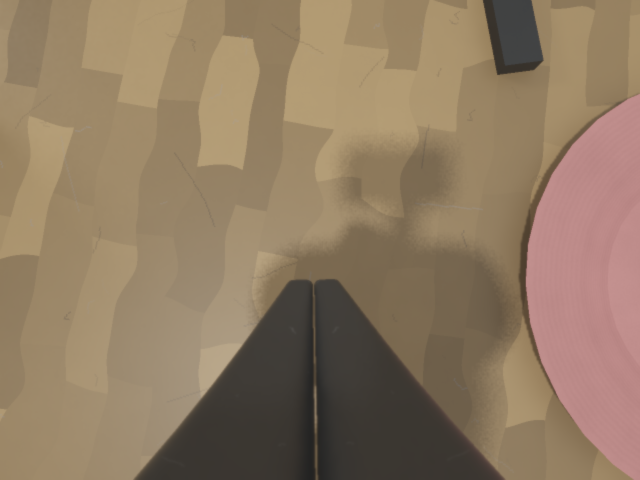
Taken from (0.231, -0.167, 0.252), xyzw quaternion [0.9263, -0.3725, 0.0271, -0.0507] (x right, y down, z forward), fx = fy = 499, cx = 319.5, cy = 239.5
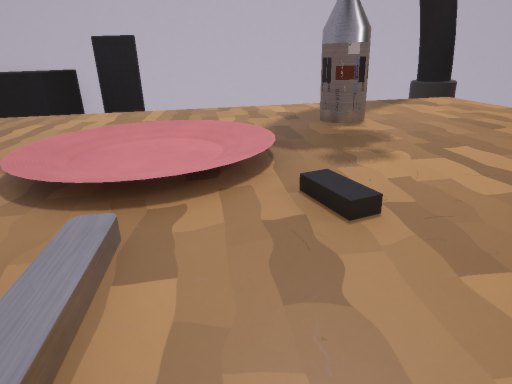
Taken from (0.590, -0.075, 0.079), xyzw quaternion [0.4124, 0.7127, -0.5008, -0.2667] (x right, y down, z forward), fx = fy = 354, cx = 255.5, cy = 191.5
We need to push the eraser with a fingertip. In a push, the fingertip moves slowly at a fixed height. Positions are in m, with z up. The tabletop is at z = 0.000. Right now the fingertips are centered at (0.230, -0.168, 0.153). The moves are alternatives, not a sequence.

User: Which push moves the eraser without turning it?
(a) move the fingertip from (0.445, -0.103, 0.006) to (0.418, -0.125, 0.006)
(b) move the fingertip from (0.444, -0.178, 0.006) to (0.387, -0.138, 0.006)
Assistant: (a)

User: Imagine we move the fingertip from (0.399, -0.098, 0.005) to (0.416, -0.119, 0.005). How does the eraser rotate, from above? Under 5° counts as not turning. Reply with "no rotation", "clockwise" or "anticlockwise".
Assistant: clockwise

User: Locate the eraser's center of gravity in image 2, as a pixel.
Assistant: (337, 191)

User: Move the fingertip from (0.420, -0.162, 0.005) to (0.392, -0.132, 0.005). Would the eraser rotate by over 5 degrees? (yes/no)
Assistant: yes

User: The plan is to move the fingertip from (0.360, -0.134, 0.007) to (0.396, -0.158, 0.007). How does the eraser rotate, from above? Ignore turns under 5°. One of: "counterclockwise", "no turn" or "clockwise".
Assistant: counterclockwise

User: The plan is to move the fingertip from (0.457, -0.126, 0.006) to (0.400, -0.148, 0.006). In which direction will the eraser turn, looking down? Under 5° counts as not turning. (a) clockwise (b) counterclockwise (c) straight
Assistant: a

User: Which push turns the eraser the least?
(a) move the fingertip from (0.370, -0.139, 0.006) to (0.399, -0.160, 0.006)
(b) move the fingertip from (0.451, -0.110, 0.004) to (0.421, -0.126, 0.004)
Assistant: (b)
